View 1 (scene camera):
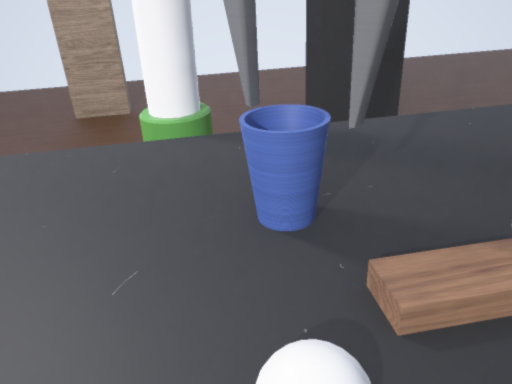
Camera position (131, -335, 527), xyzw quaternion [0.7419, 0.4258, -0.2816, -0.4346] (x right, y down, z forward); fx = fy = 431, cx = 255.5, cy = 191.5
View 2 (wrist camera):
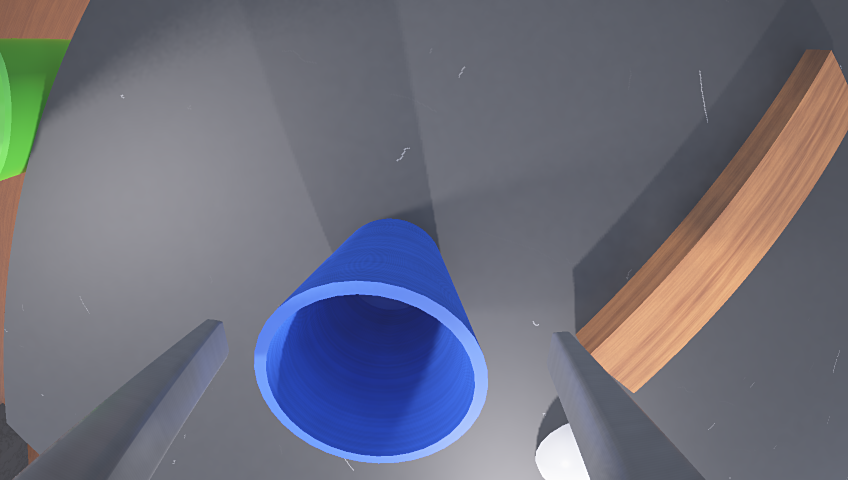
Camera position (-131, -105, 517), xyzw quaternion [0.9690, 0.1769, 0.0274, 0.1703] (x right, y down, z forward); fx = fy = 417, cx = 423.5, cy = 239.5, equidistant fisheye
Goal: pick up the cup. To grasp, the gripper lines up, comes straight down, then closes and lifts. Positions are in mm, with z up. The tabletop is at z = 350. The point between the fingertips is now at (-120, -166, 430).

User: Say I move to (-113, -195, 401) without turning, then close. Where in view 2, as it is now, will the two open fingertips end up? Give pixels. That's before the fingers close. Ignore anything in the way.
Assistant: (266, 361) and (508, 371)

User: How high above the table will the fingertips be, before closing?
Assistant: 51 mm

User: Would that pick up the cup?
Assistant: Yes.

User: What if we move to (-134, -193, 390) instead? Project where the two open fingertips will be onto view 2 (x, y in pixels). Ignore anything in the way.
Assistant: (227, 321) and (453, 333)

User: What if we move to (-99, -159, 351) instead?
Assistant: (352, 239) and (551, 244)

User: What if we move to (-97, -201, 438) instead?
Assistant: (277, 460) and (562, 466)

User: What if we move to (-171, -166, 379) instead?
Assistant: (169, 220) and (382, 223)
